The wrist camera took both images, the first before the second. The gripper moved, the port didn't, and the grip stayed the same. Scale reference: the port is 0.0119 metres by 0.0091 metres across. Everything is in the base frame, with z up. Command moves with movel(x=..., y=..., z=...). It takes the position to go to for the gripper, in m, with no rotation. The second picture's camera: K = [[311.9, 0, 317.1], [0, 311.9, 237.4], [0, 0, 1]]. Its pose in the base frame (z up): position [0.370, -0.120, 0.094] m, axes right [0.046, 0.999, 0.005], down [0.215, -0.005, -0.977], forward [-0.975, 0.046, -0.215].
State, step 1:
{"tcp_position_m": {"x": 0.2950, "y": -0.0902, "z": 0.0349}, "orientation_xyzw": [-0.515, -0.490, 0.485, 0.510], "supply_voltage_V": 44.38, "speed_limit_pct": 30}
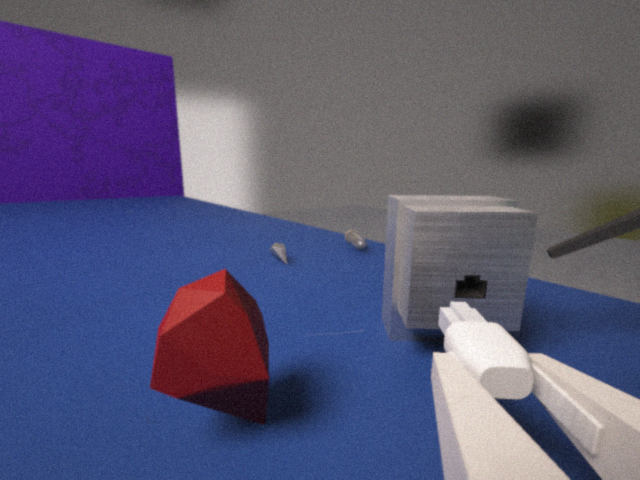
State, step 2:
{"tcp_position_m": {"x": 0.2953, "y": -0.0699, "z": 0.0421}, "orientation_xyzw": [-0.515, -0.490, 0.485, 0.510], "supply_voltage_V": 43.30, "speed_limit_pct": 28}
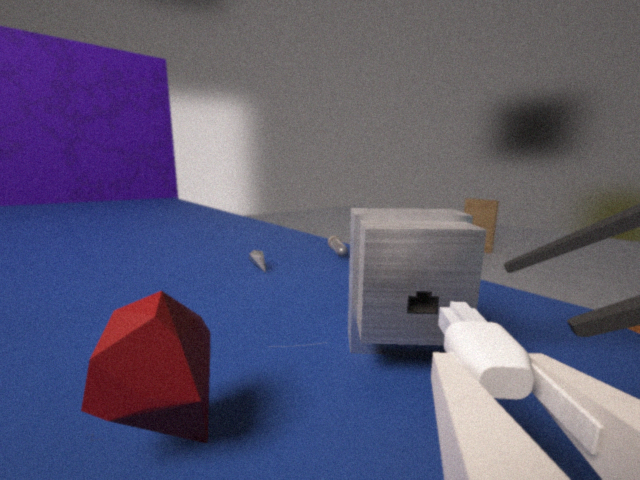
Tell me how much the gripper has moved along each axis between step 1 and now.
{"x": 0.0003, "y": 0.0203, "z": 0.0072}
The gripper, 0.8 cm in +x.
movel(x=0.3033, y=-0.0699, z=0.0421)
